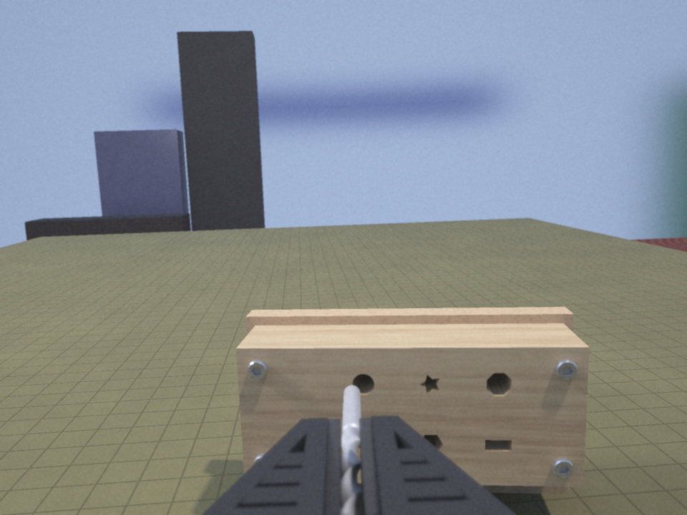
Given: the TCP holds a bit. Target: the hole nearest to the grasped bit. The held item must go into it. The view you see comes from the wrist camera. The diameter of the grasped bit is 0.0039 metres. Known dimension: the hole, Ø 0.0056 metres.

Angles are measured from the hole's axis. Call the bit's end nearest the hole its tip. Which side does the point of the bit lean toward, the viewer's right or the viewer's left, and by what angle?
The viewer's left, 3°
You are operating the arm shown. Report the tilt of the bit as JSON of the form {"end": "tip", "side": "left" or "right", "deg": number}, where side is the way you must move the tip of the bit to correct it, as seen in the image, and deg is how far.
{"end": "tip", "side": "right", "deg": 3}
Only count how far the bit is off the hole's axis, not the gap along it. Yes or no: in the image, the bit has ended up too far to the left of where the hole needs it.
Yes
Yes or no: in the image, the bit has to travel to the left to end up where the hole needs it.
No
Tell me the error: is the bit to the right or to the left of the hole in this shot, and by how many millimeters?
To the left, 2.5 millimeters
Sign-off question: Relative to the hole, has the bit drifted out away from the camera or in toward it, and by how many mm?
In toward the camera, 1.1 mm
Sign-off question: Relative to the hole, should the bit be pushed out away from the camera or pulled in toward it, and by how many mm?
Out away from the camera, 1.1 mm
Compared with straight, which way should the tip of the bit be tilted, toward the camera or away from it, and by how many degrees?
Toward the camera, 6°
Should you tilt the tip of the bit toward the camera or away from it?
toward
